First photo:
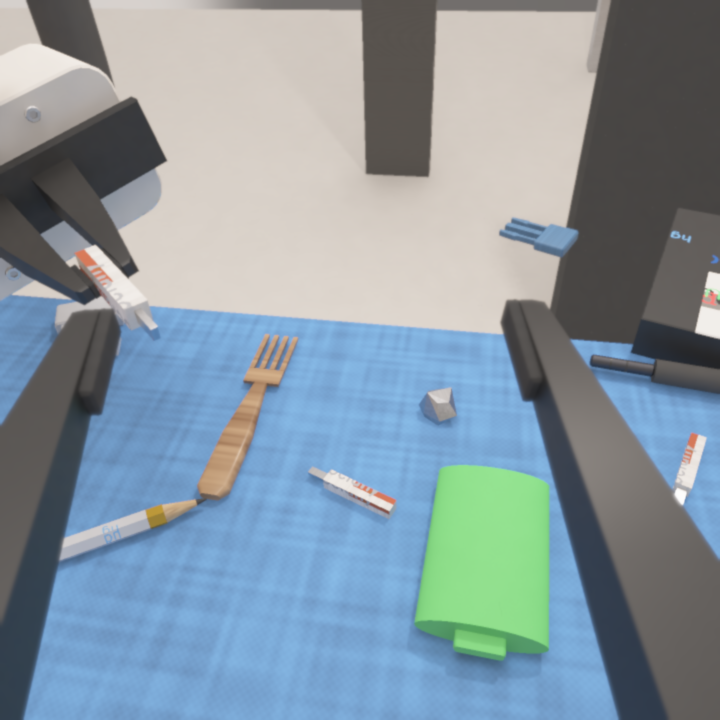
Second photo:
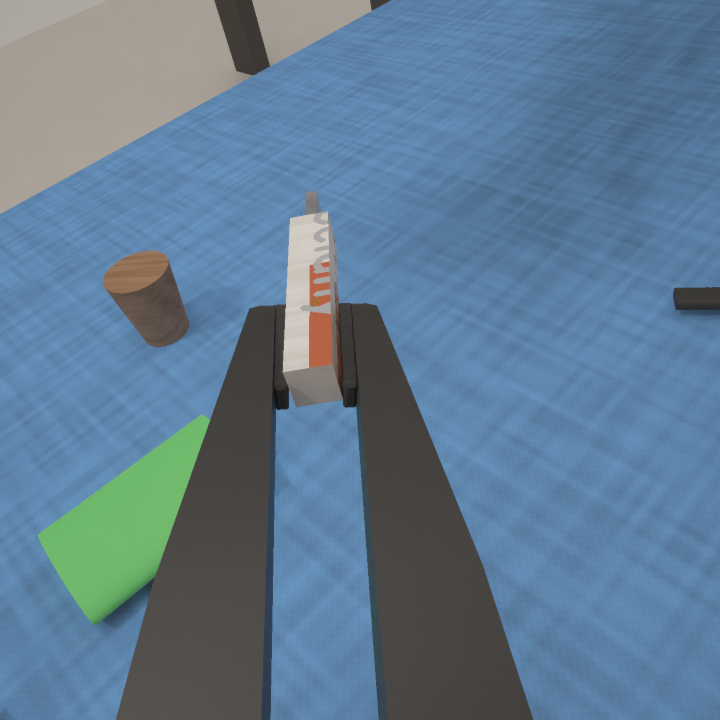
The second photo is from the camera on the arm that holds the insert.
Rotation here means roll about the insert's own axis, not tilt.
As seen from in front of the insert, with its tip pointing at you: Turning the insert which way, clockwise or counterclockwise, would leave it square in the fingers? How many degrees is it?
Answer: 12 degrees counterclockwise
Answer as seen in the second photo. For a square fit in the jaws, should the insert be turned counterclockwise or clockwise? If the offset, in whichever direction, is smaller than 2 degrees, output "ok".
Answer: clockwise
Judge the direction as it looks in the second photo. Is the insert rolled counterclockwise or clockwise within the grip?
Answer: counterclockwise
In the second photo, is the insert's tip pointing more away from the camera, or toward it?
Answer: away
